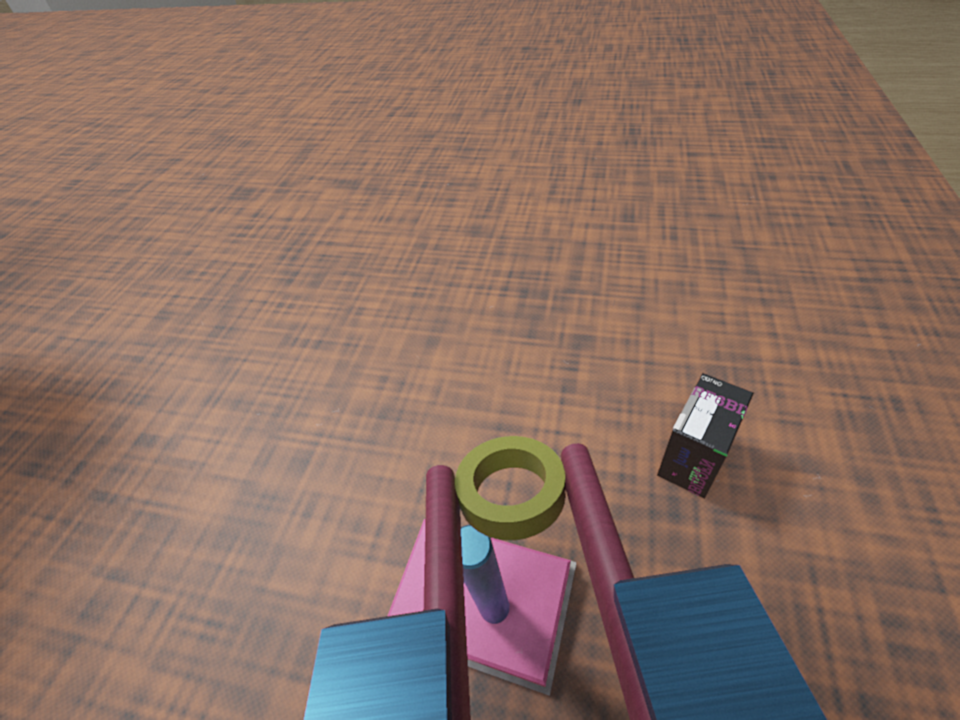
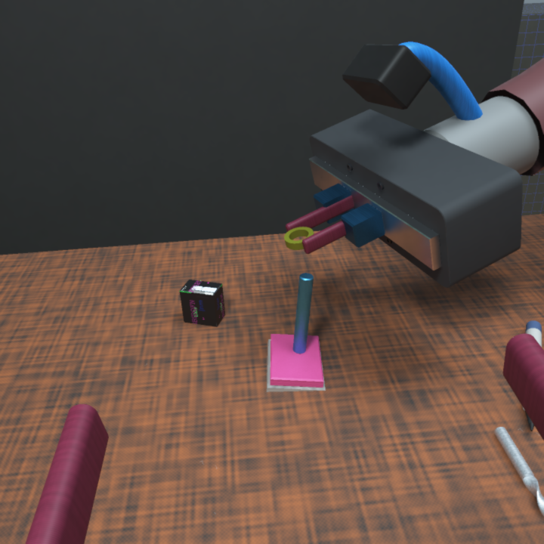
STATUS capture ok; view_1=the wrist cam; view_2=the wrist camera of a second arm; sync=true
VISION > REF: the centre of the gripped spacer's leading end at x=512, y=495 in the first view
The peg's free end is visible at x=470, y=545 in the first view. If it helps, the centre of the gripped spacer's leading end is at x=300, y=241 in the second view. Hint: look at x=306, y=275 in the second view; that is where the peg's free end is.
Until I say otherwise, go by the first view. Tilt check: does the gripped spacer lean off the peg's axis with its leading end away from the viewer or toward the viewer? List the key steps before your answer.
If it were straight, the gripped spacer would be seen about 22° from end-on
It's seen about 39° from end-on
Its tail end leans 39 - 22 = 17° away from the viewer, so its leading end points toward the viewer
Answer: toward
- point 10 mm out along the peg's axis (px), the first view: x=463, y=528
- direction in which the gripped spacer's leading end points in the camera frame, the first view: [0.13, 0.80, 0.59]
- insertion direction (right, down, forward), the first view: [0.11, 0.60, 0.79]
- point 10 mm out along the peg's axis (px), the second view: x=308, y=261
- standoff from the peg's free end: 18.7 mm
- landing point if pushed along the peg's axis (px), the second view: x=297, y=268
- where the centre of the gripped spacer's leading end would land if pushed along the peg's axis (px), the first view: x=517, y=531
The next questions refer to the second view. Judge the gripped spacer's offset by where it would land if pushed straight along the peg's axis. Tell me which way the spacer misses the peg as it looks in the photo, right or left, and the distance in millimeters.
Left, 5.7 millimeters
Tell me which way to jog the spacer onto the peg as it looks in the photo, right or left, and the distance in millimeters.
Right, 5.7 millimeters
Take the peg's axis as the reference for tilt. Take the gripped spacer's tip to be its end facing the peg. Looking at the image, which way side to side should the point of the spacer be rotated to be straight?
Left
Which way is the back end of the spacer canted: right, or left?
It's canted left.
